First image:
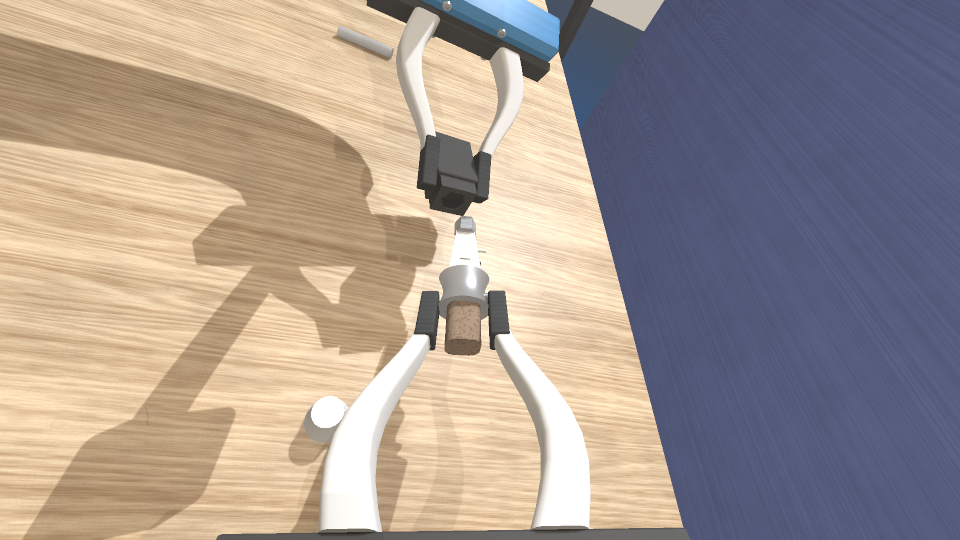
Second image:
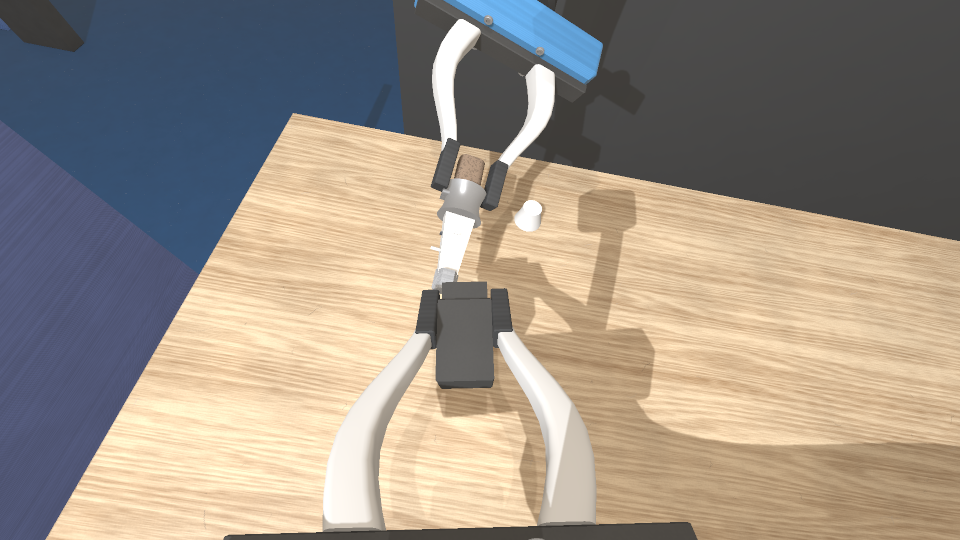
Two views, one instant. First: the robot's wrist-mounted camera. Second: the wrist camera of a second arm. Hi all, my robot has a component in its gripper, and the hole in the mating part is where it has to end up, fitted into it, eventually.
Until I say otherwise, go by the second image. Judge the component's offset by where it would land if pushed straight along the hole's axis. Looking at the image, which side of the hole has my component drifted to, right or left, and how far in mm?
Left, 10.7 mm
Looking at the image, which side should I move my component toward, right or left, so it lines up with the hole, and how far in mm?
Right, 10.7 mm
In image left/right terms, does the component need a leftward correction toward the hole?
No
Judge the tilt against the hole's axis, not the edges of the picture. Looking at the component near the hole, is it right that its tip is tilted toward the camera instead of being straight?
No
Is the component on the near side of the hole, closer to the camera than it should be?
No
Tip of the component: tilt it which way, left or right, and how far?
11° to the right
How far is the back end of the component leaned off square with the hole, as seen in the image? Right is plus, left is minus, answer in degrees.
11°
